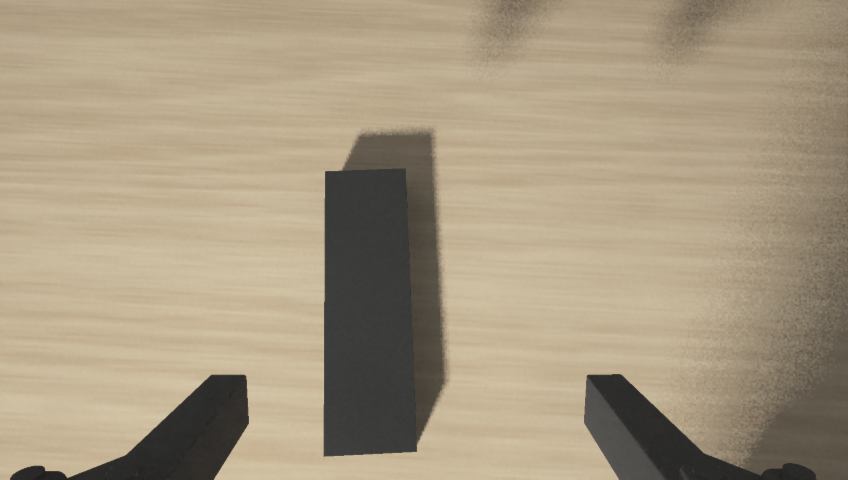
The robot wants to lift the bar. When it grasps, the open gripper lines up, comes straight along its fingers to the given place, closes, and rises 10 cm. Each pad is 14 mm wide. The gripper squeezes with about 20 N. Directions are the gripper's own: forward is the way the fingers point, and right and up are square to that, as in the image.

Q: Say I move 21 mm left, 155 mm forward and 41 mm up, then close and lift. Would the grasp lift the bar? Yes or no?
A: Yes
